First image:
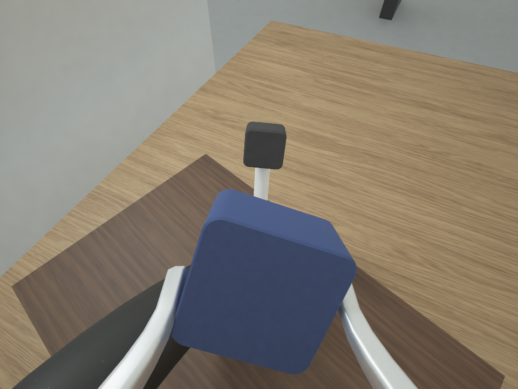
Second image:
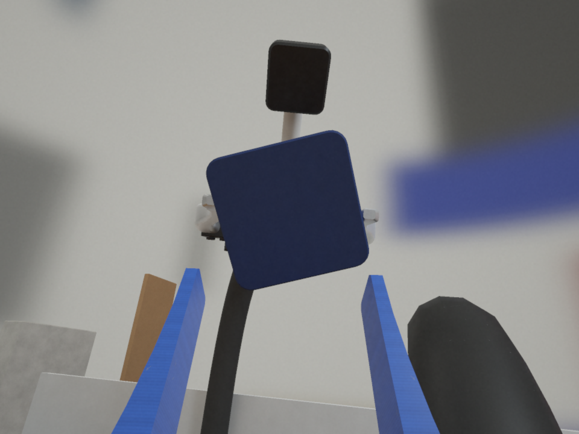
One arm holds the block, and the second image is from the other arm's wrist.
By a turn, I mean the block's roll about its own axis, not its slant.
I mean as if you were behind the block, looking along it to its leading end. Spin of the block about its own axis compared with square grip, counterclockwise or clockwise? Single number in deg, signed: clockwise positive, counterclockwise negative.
+19

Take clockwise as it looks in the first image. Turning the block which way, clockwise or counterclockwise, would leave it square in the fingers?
Counterclockwise

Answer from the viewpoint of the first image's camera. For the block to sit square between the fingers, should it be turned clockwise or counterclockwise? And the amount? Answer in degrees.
Counterclockwise, 19°

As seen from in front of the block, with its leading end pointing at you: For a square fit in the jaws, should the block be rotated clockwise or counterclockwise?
Clockwise
